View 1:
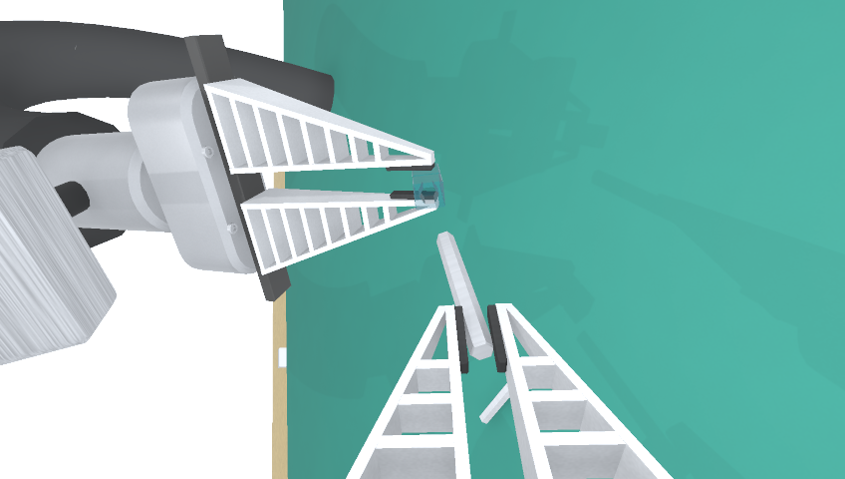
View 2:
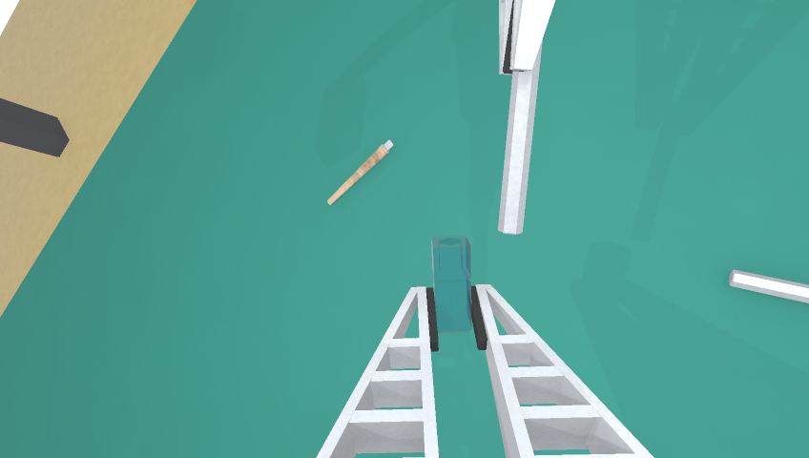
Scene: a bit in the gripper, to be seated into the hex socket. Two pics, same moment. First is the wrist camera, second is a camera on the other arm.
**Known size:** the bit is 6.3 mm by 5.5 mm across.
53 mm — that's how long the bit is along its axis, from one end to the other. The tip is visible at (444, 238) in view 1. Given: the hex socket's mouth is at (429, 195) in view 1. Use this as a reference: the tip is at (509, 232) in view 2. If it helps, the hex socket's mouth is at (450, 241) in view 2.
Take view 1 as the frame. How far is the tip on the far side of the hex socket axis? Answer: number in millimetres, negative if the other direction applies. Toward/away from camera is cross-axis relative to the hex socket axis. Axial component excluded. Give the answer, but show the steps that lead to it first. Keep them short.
View 1: tip at (444, 238), hex socket at (429, 195)
View 2: tip at (509, 232), hex socket at (450, 241)
Let g be the gap along the axis, d the offset away from view 1's camera, and s the offset to the right in view 1
s ≈ 2.4 mm
In view 1 it looks 15.7 mm out along the axis: 0.34 g + 0.94 d - 0.02 s = 15.7
In view 2 it looks 2.0 mm out along the axis: 0.96 g + 0.05 d + 0.28 s = 2.0
Solving: g = 0.5 mm, d = 16.6 mm
Final answer: 16.6
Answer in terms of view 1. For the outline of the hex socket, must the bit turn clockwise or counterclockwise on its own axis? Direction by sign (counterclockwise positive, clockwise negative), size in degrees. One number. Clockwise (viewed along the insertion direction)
-14
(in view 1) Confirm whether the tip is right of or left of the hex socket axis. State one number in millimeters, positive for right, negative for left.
2.4
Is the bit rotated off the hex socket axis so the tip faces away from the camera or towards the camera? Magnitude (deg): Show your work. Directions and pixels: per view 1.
Tip at (444, 238)
50 mm back along its center line: (479, 343)
If it were straight, that would be at (464, 328)
The difference has a component of 18.6 px away from the camera
At about 3.27 px/mm, that's 18.6 / 3.27 = 5.7 mm
Its back end leans asin(5.7 / 50) = 7° that way, so its tip points towards the camera
Final answer: 7° towards
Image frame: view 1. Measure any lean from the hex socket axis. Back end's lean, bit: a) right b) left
a
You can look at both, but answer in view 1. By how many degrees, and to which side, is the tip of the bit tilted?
4° to the left
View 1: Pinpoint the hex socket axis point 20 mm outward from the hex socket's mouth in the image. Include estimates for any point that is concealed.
(433, 218)
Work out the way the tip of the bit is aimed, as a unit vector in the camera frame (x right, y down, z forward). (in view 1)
[-0.11, -0.49, 0.86]
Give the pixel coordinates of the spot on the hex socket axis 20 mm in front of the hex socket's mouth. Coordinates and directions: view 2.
(447, 163)
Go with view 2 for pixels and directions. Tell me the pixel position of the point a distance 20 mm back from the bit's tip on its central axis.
(517, 156)
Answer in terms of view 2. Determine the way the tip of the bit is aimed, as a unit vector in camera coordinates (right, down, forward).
[-0.05, 0.99, 0.15]
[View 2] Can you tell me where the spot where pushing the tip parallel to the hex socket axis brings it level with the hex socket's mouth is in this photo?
(509, 234)
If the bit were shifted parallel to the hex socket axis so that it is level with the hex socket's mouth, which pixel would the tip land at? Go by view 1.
(444, 237)
